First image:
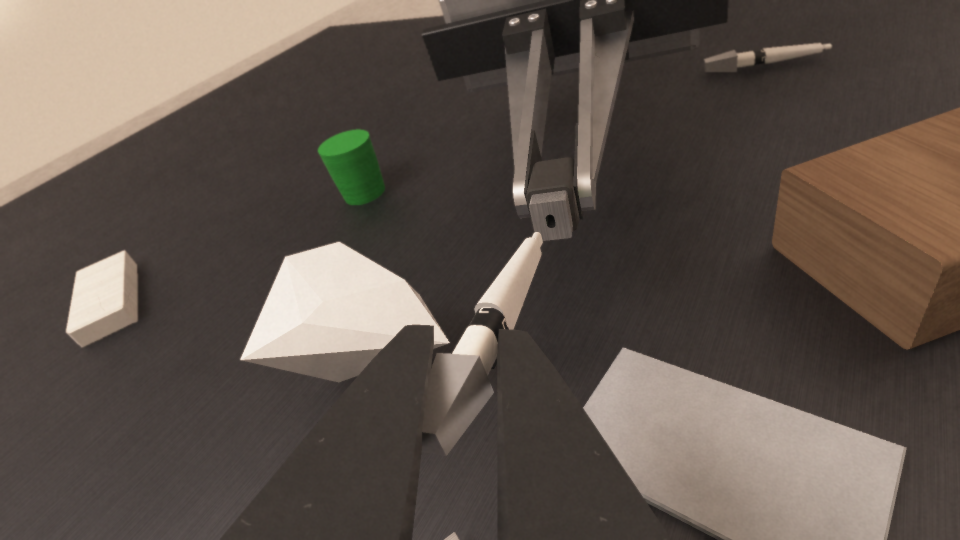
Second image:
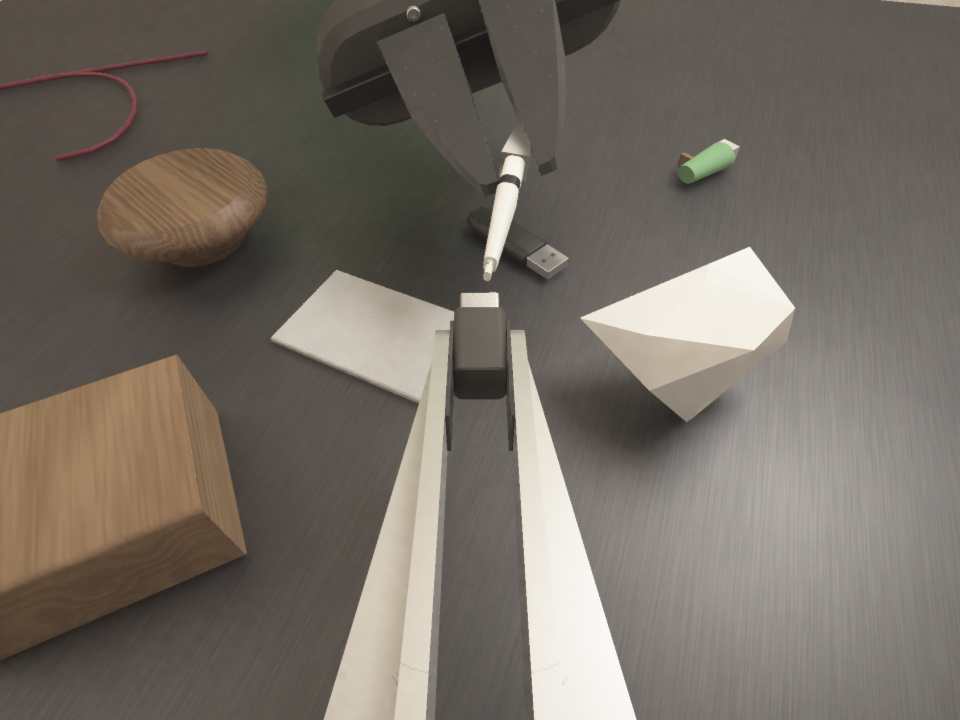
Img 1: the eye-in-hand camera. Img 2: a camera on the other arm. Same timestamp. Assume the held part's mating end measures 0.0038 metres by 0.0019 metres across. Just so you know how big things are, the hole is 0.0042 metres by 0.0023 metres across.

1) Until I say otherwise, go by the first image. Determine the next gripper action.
Swing the held part's tail end 11° to the right and 4° toward the viewer, pivoting on its tip. Roll it 3° clockwise, as seen from its tail end. Move the held part 2 mm to the right. Then slide it straight in.
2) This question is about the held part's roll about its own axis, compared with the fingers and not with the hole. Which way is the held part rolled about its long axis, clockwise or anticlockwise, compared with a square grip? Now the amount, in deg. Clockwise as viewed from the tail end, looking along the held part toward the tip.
Anticlockwise, 22°
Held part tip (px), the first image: (538, 237)
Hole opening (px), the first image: (550, 221)
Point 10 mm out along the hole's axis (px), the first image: (547, 241)
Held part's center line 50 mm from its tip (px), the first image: (459, 384)
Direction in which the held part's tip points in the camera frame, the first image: [0.37, -0.59, 0.72]
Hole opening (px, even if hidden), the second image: (479, 307)
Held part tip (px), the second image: (487, 276)
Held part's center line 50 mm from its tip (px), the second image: (515, 160)
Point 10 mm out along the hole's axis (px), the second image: (479, 278)
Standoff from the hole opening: 10 mm
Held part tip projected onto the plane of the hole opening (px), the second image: (487, 304)
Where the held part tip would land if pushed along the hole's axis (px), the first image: (542, 218)
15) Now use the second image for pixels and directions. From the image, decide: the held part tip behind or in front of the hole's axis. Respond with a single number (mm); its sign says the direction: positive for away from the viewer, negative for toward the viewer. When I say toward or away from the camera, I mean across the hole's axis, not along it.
-1
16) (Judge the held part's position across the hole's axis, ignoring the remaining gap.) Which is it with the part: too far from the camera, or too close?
Too close to the camera, 1 mm.
